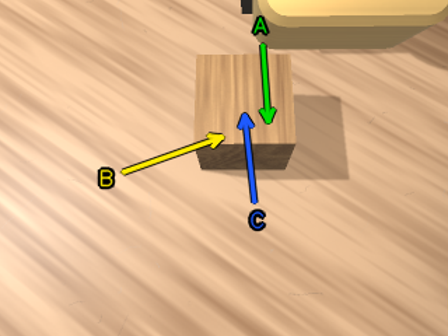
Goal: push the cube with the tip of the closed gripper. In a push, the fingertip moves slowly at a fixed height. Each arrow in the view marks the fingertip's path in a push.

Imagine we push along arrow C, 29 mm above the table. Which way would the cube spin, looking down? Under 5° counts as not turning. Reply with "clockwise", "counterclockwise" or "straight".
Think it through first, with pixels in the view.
The push goes from (254, 201) to (244, 115).
In the view, it goes mostly up.
The center of mass is at (243, 115). Projected to the push's height, it's at (243, 106).
The push's line passes through the center of mass.
Pushing up, through the center of mass, slides it with almost no turn.
Answer: straight
